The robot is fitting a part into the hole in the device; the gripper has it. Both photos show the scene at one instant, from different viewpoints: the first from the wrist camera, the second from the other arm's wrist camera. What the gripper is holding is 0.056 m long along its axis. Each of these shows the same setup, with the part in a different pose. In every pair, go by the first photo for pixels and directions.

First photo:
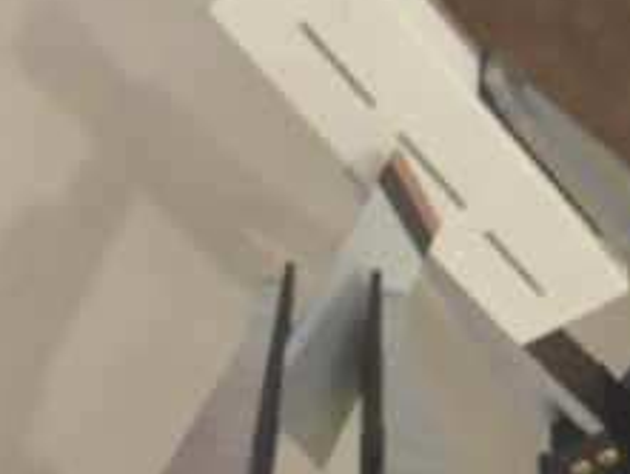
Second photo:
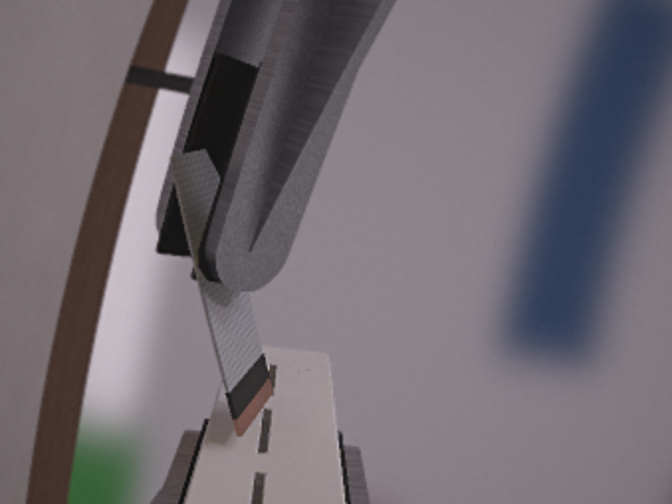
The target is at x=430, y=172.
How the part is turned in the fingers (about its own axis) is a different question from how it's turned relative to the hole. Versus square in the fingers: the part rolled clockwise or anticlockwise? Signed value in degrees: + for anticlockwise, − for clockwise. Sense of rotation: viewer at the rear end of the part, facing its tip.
33
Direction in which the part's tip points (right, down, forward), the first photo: [0.34, -0.57, 0.75]
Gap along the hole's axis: 3 mm

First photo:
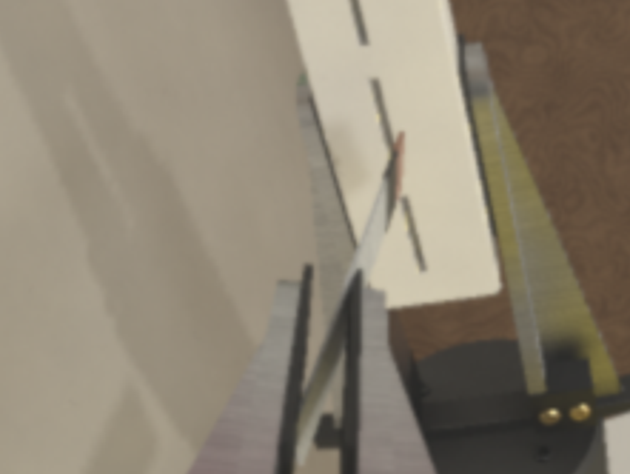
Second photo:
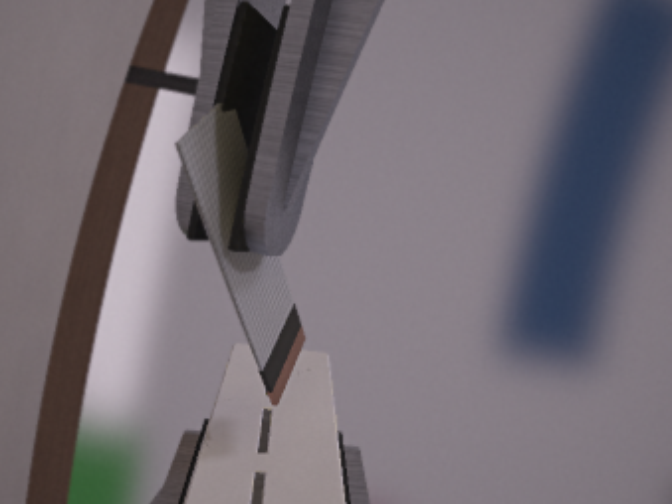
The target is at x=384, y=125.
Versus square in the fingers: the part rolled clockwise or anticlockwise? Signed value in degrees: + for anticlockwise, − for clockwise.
5
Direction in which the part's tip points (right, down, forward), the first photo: [0.27, -0.74, 0.61]
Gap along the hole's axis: 15 mm

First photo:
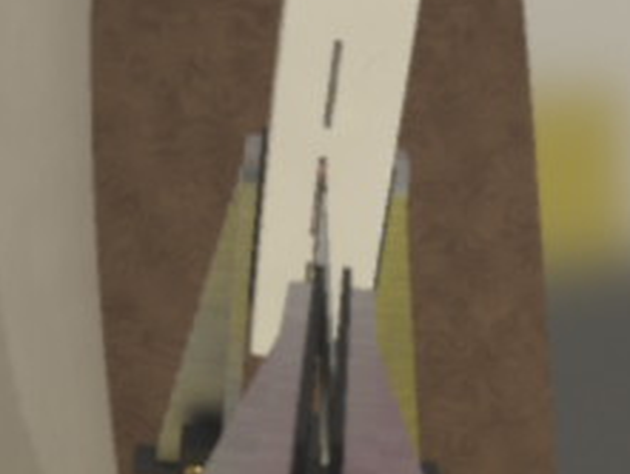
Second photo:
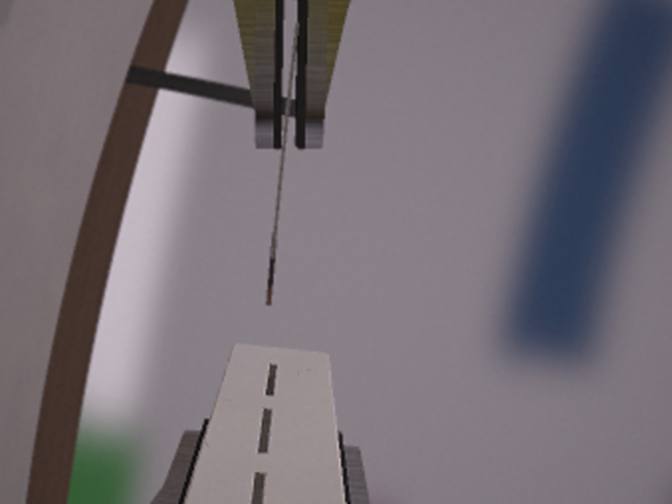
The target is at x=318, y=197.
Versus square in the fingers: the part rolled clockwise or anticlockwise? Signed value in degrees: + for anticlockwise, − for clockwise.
-1
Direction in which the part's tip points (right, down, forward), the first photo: [-0.13, -0.40, 0.91]
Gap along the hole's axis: 28 mm

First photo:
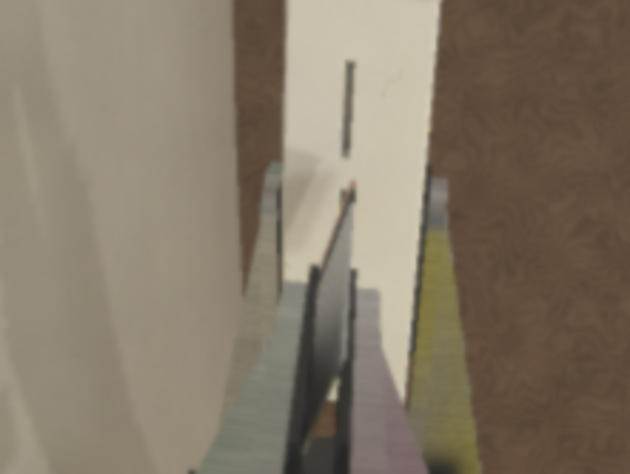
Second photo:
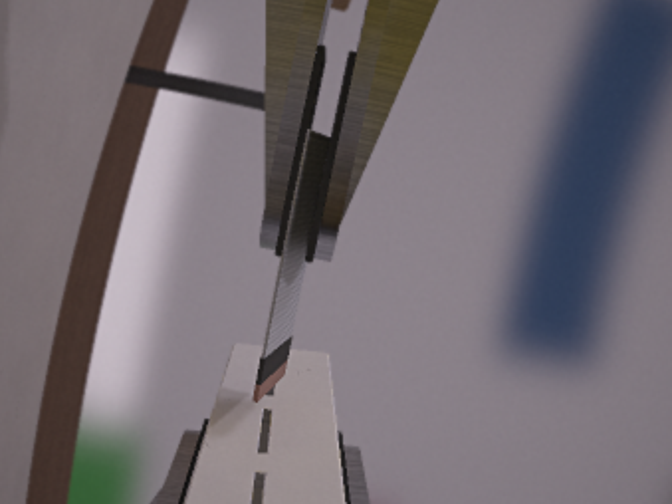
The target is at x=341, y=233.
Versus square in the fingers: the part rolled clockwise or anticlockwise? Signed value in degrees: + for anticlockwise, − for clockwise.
-13
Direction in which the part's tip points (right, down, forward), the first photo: [-0.05, -0.30, 0.95]
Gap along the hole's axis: 7 mm
